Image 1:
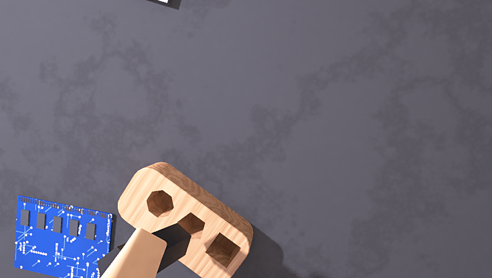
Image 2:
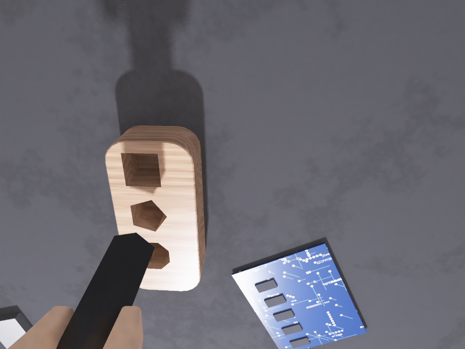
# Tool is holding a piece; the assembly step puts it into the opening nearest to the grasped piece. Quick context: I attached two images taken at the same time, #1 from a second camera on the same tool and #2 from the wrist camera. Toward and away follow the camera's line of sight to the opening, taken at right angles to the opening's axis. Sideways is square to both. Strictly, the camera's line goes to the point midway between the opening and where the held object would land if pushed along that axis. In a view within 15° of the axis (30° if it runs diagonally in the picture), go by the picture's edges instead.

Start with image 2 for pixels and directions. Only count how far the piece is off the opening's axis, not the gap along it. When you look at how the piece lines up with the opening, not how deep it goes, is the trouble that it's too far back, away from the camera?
Yes
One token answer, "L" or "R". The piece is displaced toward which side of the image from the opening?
R
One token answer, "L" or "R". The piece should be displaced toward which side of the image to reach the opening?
L
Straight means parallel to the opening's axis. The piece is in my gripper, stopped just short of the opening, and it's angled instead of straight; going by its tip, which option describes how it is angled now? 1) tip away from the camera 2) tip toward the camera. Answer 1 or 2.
2
